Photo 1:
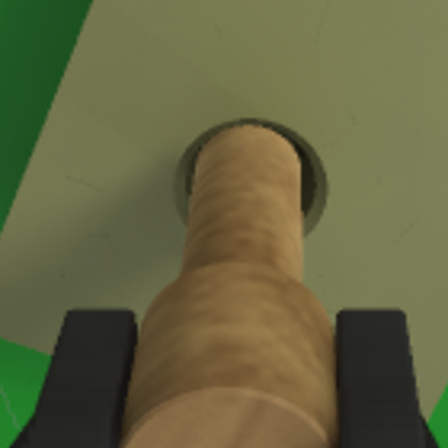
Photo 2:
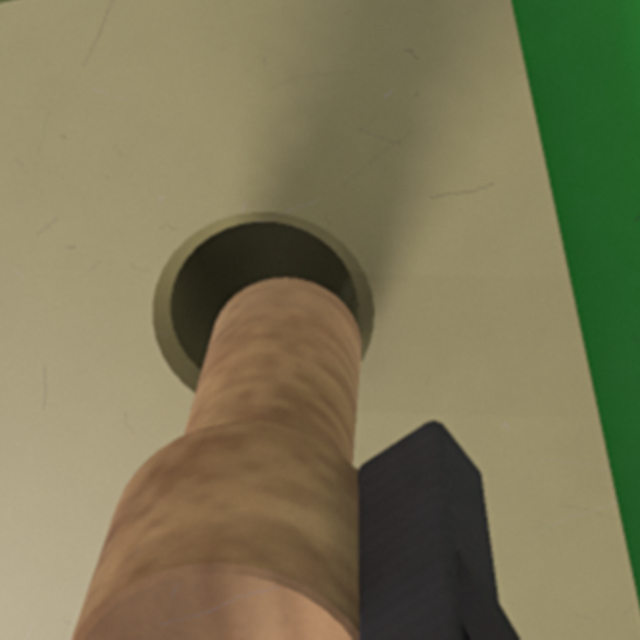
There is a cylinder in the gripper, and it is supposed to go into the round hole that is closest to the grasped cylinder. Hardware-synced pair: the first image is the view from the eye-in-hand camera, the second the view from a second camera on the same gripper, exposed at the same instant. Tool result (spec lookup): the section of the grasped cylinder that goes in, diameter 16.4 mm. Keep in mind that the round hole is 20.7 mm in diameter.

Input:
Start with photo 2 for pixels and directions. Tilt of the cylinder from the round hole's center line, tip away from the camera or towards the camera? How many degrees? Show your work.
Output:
Tip at (287, 343)
50 mm back along its center line: (245, 576)
If it were straight, that would be at (269, 601)
The difference has a component of 22.8 px towards the camera
At about 10.43 px/mm, that's 22.8 / 10.43 = 2.2 mm
Its back end leans asin(2.2 / 50) = 3° that way, so its tip points away from the camera
Answer: 3° away
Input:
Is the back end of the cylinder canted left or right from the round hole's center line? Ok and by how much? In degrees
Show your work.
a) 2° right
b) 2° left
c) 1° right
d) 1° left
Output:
Tip at (287, 343)
50 mm back along its center line: (245, 576)
If it were straight, that would be at (269, 601)
The difference has a component of 25.6 px left
At about 11.99 px/mm, that's 25.6 / 11.99 = 2.1 mm
Its back end leans asin(2.1 / 50) = 2° that way, so its tip points right
Answer: b
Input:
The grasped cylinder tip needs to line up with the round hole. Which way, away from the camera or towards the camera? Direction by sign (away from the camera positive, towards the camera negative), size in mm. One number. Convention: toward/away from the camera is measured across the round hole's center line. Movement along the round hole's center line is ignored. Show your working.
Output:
Photo 2: tip at (287, 343), round hole at (263, 315)
Photo 1: tip at (248, 168), round hole at (250, 190)
Let g be the gap along the axis, d the offset away from photo 2's camera, and s the offset to the right in photo 2
s ≈ 2.9 mm
In photo 2 it looks 2.8 mm out along the axis: 0.42 g + 0.91 d - 0.02 s = 2.8
In photo 1 it looks -3.3 mm out along the axis: 0.44 g - 0.72 d - 0.54 s = -3.3
Solving: g = 0.7 mm, d = 2.8 mm
Answer: -2.8
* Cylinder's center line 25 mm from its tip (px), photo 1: (242, 254)
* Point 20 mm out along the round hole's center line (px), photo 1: (245, 251)
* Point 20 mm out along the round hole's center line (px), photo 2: (254, 399)
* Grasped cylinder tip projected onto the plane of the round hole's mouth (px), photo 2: (287, 341)
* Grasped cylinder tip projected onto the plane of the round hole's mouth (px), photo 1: (248, 166)
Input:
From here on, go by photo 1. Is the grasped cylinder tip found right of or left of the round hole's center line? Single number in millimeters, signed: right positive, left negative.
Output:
-0.6
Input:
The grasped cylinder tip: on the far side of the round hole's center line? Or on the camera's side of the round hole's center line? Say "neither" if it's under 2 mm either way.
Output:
Camera's side
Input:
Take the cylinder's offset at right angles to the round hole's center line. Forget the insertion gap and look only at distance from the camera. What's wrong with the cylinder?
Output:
Too close to the camera.
